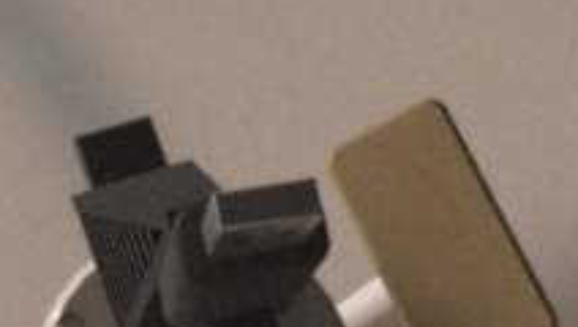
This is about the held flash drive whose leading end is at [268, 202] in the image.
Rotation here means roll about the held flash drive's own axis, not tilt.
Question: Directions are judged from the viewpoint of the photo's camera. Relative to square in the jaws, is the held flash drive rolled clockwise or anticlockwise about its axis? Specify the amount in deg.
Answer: clockwise, 8°
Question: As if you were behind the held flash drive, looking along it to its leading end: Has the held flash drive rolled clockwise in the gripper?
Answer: no
